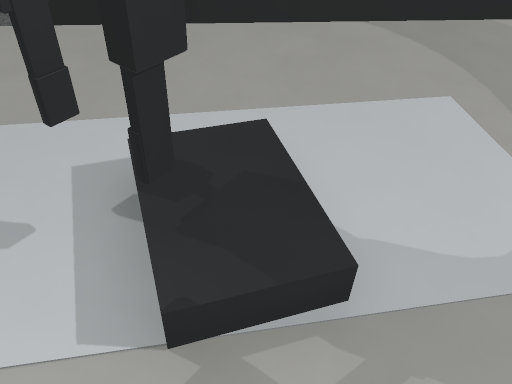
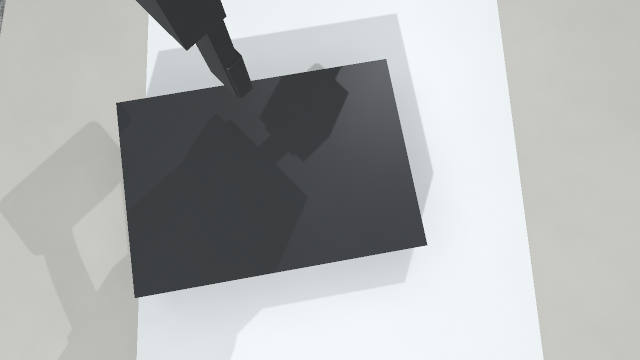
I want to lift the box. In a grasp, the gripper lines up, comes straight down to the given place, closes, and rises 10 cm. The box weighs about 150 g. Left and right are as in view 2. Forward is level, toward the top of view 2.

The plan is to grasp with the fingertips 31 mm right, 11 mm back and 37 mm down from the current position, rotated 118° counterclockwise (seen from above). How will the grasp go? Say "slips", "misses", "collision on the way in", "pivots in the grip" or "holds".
slips
